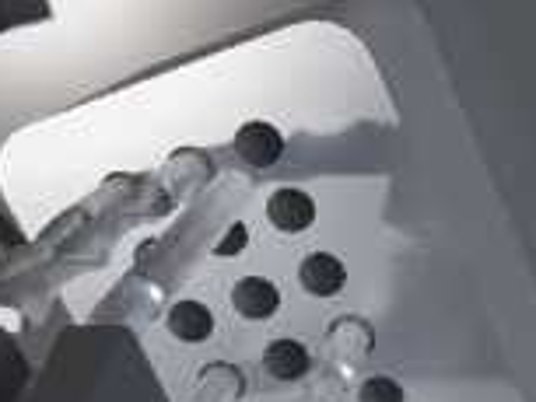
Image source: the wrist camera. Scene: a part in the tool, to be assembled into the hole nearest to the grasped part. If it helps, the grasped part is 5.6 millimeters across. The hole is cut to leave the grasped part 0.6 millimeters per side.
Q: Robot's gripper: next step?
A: Swing the part's rear end 2.6 deg right and 6.8 deg up in the image, pivoting on its leading end. Shift the part 2.9 mm up in the image. Then guide it straight in.
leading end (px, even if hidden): [235, 187]
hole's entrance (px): [258, 143]
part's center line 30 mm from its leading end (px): [122, 317]
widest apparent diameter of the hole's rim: 52 px
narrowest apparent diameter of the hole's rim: 47 px
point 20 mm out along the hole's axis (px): [203, 192]
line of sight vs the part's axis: 33.9 deg
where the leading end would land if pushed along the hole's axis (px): [259, 163]
